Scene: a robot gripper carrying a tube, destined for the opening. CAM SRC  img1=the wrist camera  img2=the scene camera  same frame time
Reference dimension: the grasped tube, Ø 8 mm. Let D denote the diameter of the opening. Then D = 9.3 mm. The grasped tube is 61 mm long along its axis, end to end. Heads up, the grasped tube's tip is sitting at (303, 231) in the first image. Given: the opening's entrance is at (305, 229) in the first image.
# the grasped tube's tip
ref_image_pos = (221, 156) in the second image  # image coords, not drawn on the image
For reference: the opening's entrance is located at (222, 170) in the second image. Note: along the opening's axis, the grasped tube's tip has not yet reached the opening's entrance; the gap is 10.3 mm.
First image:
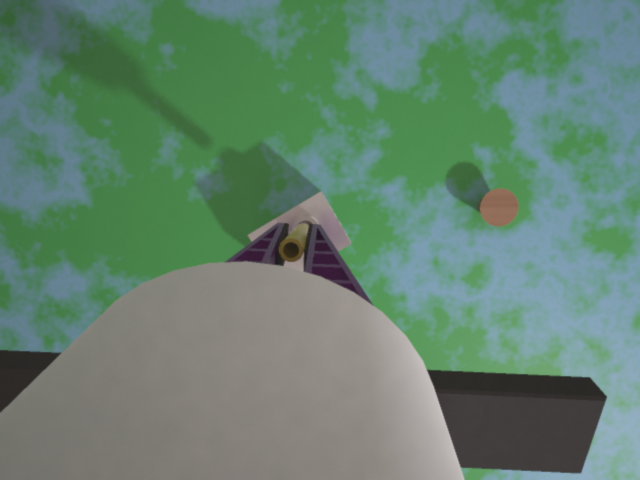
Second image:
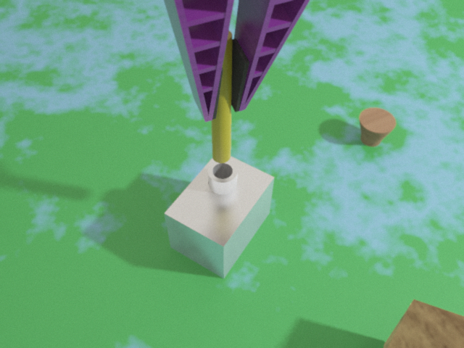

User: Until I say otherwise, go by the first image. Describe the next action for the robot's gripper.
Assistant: It's lined up and straight, so slide it straight in.
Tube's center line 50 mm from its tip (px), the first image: (294, 245)
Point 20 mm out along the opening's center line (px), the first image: (303, 233)
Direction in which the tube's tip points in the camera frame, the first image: [0.02, -0.12, 0.99]
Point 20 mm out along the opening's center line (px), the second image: (222, 140)
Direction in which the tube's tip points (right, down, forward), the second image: [-0.01, 0.62, 0.78]
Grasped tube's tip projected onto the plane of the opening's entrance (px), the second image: (221, 171)
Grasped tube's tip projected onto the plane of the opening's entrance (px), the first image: (304, 229)
